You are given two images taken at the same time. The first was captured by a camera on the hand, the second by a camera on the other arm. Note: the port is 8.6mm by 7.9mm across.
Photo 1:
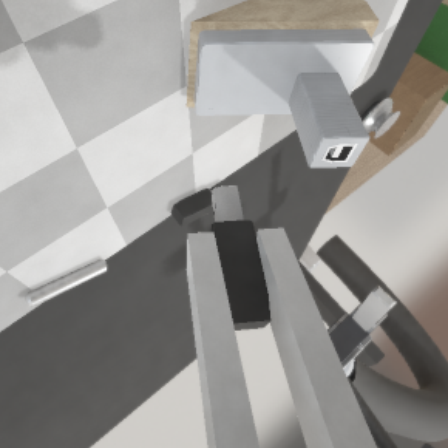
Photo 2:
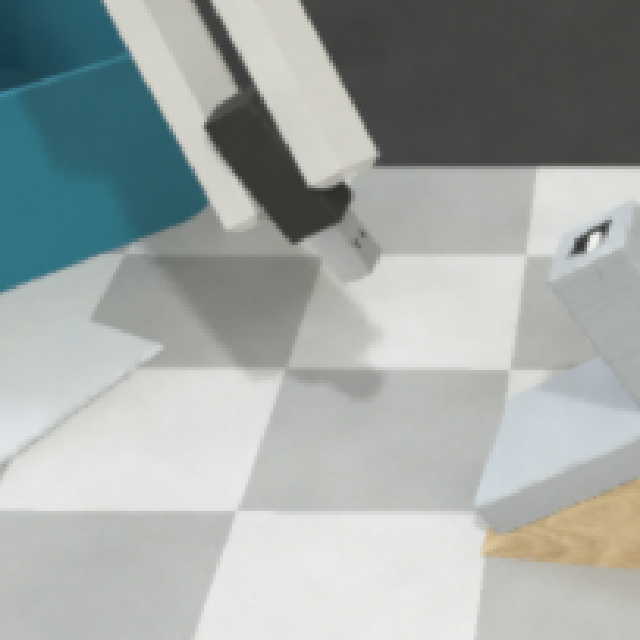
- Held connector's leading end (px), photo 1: (223, 191)
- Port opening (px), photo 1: (338, 153)
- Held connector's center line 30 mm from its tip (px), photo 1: (240, 290)
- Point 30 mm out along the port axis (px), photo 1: (370, 233)
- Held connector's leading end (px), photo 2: (362, 269)
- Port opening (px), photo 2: (590, 239)
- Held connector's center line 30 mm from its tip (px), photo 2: (263, 142)
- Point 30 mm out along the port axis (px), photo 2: (495, 103)
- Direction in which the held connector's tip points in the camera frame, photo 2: [0.51, 0.71, 0.48]
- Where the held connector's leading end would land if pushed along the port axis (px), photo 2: (408, 328)
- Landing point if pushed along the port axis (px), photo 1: (218, 155)
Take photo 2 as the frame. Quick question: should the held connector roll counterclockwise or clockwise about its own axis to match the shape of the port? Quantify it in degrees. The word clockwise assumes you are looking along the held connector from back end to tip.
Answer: Hard to tell from this view: probably between 10° clockwise and 19° counterclockwise. I'd look again from closer, or from another side.
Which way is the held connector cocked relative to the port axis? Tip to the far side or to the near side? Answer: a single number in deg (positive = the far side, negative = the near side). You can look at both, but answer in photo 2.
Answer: +3
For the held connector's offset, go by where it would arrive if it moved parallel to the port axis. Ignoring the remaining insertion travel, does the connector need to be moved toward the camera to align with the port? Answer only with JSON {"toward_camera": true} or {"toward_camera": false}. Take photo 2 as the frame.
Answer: {"toward_camera": true}
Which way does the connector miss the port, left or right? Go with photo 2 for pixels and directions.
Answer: left
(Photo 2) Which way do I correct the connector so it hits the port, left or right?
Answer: right
